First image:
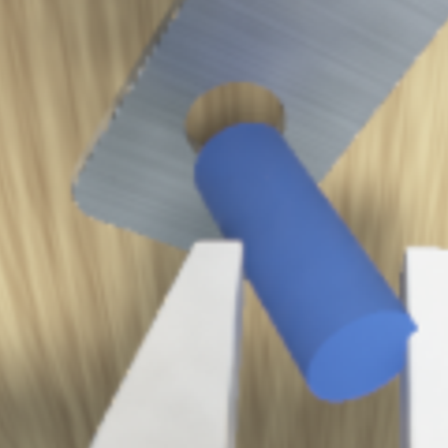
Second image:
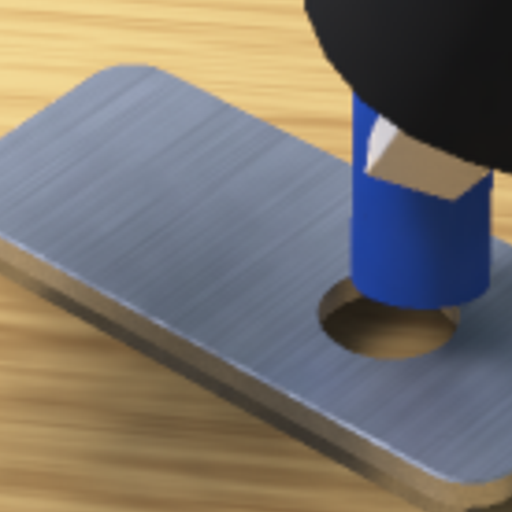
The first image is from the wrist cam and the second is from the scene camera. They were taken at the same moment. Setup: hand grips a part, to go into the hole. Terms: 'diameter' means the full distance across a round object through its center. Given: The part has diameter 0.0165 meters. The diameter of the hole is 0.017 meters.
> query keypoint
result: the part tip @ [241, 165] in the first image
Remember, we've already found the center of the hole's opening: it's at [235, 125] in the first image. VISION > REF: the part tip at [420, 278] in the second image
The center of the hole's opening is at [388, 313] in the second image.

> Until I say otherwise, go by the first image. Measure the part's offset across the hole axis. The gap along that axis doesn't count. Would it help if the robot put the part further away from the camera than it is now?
No

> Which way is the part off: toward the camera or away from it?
Away from the camera, 3.8 mm.

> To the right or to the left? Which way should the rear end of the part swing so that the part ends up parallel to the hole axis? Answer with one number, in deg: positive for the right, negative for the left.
-13

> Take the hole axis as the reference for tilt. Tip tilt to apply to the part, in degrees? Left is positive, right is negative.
-13°
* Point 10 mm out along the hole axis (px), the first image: [243, 161]
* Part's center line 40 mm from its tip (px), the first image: [348, 333]
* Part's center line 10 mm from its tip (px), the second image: [421, 203]
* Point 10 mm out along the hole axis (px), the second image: [388, 249]
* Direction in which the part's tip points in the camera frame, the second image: [0.05, 0.94, 0.34]
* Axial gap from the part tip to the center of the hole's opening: 6.0 mm
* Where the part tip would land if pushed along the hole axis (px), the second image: [420, 316]
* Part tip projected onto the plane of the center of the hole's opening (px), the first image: [236, 143]

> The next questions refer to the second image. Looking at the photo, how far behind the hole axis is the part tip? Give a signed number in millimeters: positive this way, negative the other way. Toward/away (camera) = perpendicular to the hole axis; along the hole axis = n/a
-0.4
